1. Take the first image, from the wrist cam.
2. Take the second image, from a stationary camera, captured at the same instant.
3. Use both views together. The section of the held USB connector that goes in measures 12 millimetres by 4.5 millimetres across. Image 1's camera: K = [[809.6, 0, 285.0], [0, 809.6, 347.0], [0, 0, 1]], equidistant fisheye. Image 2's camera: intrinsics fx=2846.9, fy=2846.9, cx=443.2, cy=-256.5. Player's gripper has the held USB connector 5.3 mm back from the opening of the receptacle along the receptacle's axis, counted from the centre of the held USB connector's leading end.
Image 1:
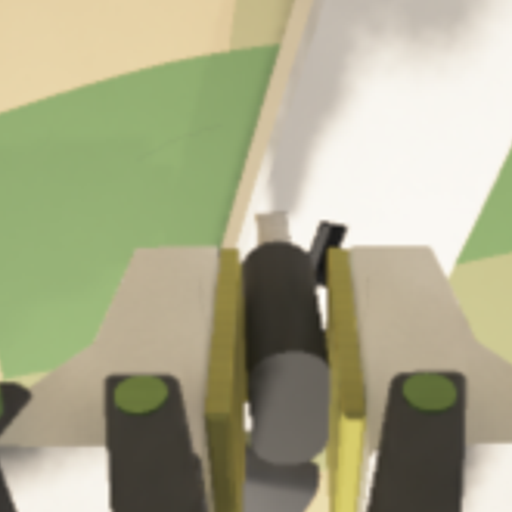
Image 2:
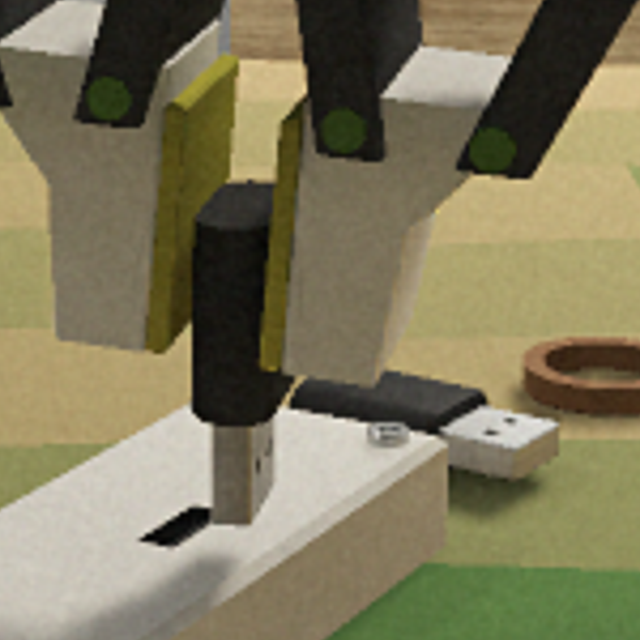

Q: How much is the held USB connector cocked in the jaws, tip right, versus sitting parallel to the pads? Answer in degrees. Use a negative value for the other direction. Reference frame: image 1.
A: -4
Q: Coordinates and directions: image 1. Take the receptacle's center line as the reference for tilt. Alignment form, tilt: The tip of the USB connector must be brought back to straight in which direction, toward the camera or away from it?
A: The tip must be brought back 3° toward the camera.
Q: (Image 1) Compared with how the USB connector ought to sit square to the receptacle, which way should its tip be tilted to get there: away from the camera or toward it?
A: Toward it
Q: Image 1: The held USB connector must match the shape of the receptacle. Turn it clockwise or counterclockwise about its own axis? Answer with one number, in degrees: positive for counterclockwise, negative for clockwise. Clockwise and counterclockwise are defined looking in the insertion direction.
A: -16
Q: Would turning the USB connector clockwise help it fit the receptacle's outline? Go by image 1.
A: Yes.
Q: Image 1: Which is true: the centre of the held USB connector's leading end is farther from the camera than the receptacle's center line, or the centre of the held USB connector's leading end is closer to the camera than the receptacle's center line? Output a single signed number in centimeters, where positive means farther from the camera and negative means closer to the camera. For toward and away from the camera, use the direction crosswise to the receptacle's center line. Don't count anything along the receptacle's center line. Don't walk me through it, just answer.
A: -0.7
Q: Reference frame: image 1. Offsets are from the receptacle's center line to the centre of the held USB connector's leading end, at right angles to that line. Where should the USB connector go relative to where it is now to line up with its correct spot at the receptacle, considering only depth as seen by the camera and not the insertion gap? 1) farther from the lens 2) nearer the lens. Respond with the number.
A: 1
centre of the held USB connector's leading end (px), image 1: (271, 247)
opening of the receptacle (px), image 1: (322, 255)
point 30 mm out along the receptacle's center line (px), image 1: (350, 395)
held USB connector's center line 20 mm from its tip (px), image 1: (281, 334)
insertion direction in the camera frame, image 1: [-0.08, -0.67, 0.74]
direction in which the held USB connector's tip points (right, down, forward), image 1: [-0.07, -0.63, 0.77]
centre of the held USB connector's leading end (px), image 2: (243, 503)
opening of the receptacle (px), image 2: (183, 526)
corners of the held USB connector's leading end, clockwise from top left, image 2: (236, 480), (275, 483), (250, 528), (209, 524)
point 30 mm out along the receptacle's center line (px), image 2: (187, 262)
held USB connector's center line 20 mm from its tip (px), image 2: (245, 327)
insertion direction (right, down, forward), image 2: [-0.02, 0.99, 0.10]
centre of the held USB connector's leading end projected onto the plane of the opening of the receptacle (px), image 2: (242, 551)
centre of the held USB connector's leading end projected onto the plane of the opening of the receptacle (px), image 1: (269, 226)
